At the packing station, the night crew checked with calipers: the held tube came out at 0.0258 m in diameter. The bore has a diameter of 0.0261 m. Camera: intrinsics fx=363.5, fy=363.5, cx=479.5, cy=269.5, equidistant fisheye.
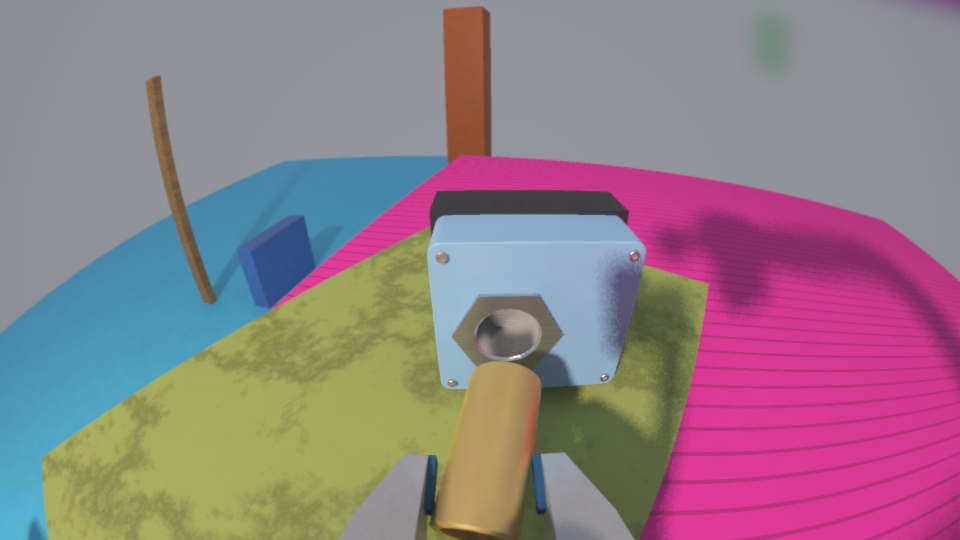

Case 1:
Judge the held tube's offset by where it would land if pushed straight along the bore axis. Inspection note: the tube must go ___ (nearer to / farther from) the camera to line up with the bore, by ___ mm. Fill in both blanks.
Farther from, 1 mm

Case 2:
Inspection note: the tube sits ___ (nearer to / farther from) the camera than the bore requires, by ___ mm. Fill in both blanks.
Nearer to, 1 mm

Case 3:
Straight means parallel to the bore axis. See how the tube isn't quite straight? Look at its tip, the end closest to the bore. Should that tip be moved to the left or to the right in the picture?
Left

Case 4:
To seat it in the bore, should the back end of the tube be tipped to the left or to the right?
right

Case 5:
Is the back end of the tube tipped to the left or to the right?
left

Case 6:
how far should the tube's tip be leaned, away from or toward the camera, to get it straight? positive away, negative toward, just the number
+7°

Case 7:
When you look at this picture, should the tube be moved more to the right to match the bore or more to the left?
right
